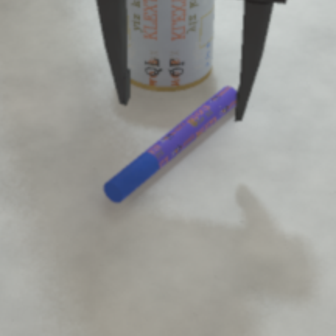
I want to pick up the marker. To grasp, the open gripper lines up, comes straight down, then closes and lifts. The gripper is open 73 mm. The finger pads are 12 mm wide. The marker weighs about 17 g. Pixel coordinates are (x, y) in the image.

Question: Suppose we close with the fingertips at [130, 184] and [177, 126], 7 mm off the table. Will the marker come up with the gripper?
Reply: No
